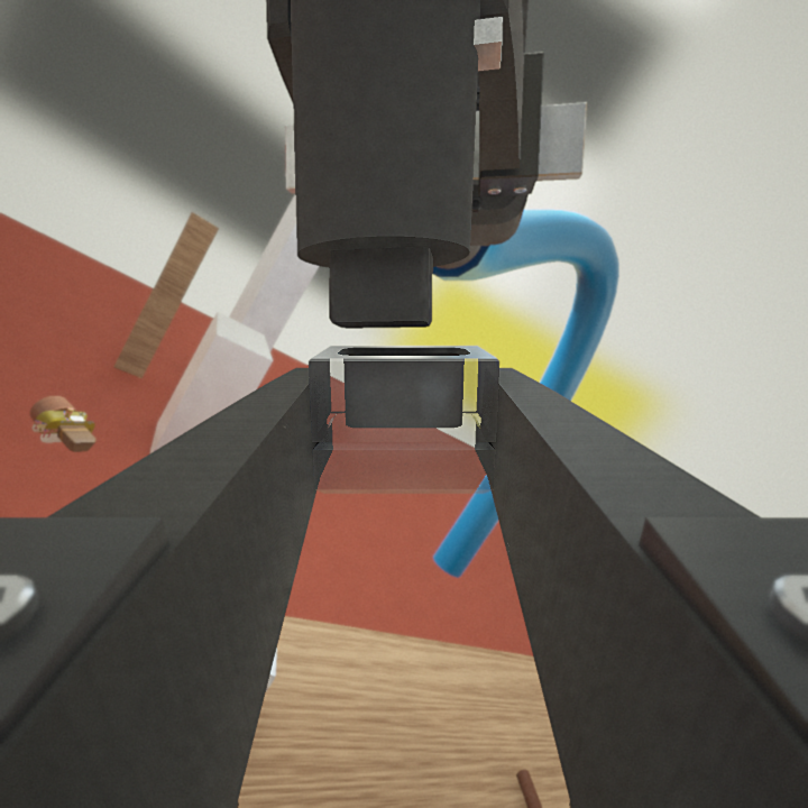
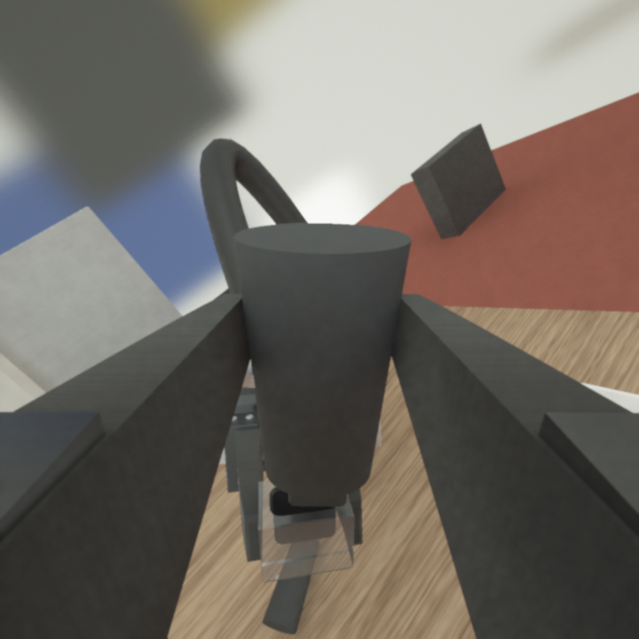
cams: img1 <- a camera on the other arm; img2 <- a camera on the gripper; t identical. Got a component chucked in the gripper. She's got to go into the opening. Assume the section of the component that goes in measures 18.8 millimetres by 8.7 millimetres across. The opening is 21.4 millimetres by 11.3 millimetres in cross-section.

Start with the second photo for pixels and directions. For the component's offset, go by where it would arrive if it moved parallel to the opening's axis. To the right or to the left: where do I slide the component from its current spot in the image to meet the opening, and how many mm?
To the left, 5 mm
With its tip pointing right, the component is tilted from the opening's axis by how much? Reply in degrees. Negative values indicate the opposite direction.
-1
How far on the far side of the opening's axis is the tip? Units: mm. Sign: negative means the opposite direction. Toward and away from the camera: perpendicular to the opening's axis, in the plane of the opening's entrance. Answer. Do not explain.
-4
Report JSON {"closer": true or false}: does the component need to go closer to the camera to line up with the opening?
{"closer": false}
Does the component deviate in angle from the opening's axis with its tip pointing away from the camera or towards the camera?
Away
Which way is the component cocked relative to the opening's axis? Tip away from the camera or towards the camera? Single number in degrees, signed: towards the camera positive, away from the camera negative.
-12
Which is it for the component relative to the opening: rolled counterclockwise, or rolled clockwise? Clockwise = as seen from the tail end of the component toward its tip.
Clockwise
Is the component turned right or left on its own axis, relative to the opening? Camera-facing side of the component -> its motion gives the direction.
Left
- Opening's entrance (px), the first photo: (404, 351)
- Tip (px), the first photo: (381, 325)
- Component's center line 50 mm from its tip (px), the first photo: (383, 55)
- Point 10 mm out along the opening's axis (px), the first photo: (404, 294)
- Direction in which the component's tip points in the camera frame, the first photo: [-0.01, 1.00, 0.03]
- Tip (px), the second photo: (317, 494)
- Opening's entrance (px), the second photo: (303, 497)
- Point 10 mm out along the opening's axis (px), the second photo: (303, 473)
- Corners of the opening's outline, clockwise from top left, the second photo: (271, 488), (331, 481), (337, 505), (272, 514)
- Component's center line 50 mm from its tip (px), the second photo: (320, 373)
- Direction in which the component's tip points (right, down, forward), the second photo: [-0.01, 0.88, 0.48]
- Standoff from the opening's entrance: 4 mm
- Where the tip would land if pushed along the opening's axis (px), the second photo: (317, 505)
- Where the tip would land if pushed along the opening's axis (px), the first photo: (381, 348)
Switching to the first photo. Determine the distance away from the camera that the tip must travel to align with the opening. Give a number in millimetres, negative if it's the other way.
-4
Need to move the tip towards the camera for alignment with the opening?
Yes
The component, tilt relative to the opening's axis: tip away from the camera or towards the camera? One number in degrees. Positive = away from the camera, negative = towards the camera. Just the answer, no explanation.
-12
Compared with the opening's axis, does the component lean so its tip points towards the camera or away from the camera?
Towards
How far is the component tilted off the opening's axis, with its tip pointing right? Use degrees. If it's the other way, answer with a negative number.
-1
